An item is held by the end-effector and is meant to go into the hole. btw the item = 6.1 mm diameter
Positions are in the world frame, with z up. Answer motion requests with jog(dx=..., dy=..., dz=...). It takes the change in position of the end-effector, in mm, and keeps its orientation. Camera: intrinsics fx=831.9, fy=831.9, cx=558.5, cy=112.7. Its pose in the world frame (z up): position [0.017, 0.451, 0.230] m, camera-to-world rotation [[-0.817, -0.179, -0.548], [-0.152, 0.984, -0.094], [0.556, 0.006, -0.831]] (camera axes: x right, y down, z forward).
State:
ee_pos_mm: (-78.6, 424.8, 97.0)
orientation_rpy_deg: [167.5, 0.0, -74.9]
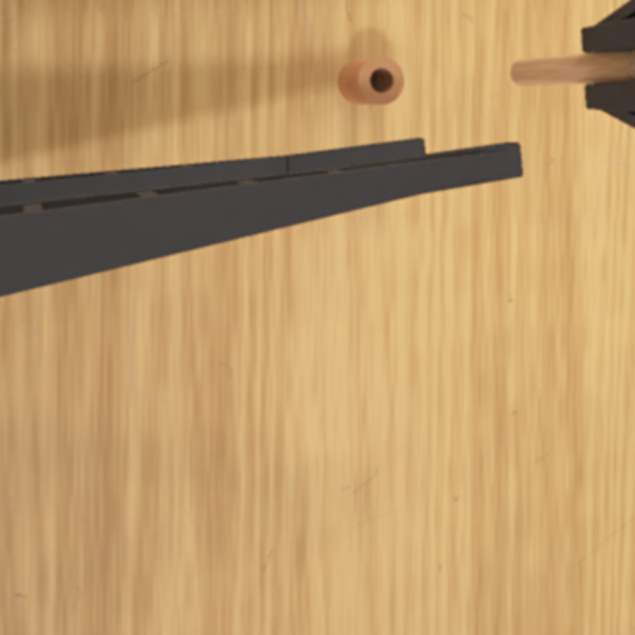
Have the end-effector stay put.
jog(dx=0.0, dy=0.0, dz=0.0)
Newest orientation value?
[167.5, 0.0, -74.9]
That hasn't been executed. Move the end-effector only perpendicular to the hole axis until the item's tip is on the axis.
jog(dx=5.8, dy=1.2, dz=0.0)
